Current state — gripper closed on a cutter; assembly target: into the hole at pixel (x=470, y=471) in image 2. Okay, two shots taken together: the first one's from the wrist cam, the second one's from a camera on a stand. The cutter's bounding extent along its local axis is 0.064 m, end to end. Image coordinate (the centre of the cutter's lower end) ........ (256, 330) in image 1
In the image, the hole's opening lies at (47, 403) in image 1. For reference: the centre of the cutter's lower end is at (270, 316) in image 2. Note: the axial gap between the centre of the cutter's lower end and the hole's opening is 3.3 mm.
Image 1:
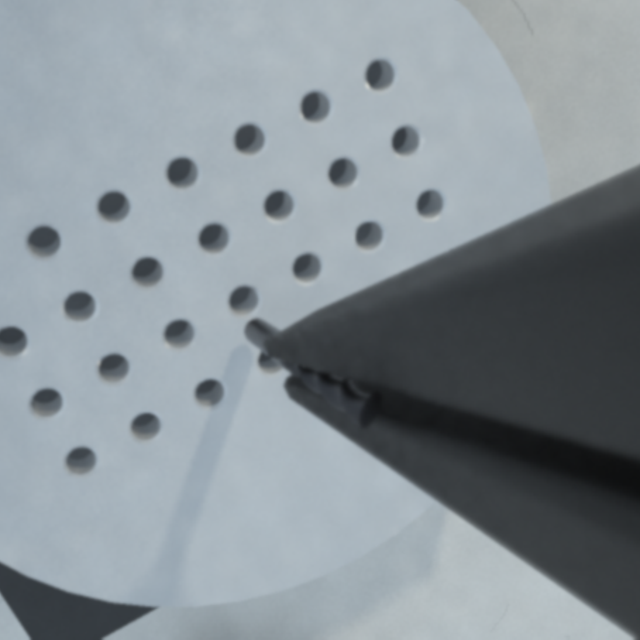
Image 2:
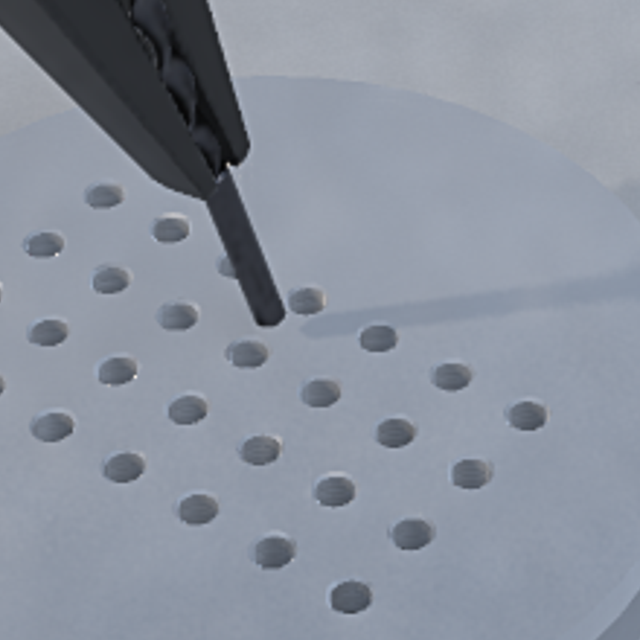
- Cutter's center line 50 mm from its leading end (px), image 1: (336, 386)
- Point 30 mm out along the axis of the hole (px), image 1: (63, 490)
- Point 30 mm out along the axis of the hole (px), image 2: (462, 289)
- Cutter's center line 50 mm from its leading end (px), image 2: (158, 41)
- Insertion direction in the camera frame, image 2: [0.00, 0.67, 0.74]
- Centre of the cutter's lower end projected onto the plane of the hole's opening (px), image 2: (272, 335)
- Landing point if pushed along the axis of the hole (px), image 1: (251, 324)
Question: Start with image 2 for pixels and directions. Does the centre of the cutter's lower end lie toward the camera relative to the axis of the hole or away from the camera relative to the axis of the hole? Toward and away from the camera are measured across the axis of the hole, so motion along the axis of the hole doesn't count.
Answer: Away
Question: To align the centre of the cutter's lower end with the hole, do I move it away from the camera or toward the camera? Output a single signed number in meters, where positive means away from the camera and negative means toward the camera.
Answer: -0.025
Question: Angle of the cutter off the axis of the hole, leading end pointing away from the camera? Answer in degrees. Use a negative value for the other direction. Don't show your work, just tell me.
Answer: 8
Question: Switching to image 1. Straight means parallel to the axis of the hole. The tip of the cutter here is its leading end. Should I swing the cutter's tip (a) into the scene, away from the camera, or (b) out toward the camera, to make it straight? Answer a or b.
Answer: b
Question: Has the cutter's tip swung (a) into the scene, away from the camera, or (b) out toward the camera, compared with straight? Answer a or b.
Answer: a
